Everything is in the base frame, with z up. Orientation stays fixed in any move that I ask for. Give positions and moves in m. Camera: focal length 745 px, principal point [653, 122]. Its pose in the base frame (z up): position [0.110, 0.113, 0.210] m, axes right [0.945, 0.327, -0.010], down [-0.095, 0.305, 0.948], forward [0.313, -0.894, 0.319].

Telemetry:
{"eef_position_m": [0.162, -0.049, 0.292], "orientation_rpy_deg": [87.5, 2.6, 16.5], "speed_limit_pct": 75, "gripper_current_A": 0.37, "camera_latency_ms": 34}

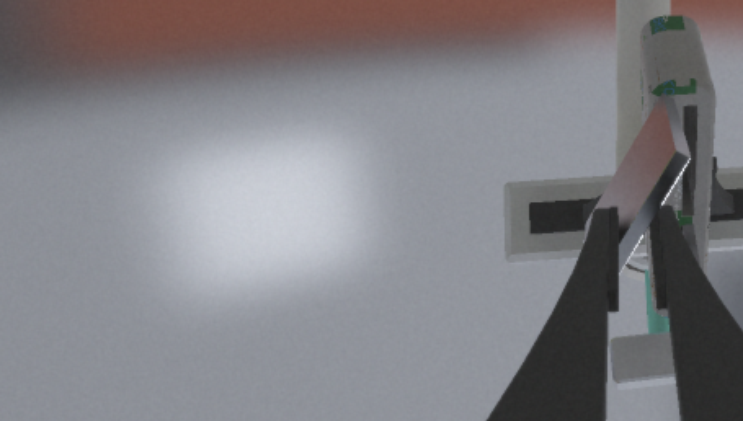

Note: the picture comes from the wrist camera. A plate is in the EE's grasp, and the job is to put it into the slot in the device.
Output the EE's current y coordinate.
-0.049 m

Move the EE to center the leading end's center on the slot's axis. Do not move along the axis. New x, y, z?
[0.182, -0.047, 0.300]

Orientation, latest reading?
[87.5, 2.6, 16.5]

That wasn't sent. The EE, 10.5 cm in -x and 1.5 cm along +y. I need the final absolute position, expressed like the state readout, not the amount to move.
[0.057, -0.034, 0.292]
